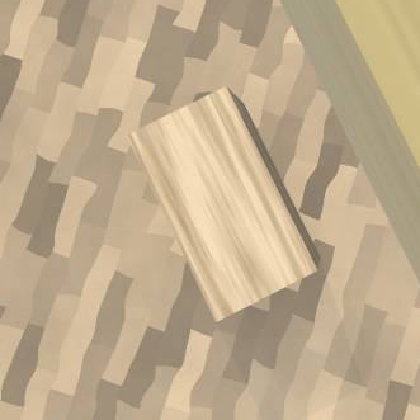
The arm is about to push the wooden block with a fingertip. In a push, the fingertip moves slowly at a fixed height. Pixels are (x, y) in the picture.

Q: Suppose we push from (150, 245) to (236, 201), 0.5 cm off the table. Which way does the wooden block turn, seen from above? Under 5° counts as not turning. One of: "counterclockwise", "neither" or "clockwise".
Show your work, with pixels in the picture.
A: In the picture, it goes mostly right.
The center of mass is at (231, 201). Projected to the push's height, it's at (238, 201).
The push's line passes through the center of mass.
Pushing right, through the center of mass, slides it with almost no turn.
Answer: neither
